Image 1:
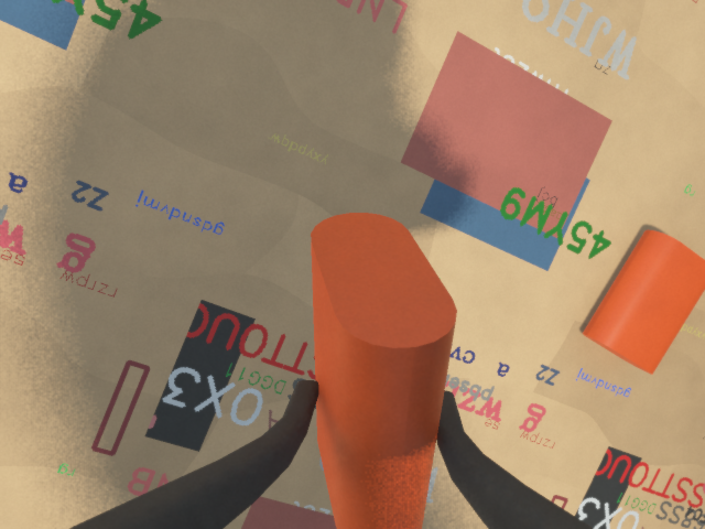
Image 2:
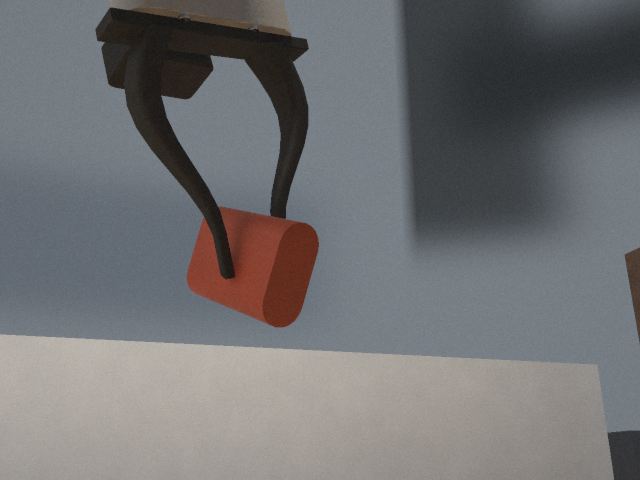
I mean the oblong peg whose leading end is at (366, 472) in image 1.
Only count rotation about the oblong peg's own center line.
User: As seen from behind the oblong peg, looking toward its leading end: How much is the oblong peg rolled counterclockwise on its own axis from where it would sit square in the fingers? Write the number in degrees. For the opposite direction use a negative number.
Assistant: +17.9
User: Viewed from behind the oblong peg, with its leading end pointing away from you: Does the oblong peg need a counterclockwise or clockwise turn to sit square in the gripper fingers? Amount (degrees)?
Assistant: Clockwise, 17.9 deg
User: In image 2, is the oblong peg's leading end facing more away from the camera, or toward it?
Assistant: Toward
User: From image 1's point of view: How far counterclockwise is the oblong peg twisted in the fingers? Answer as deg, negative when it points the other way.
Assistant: +17.9
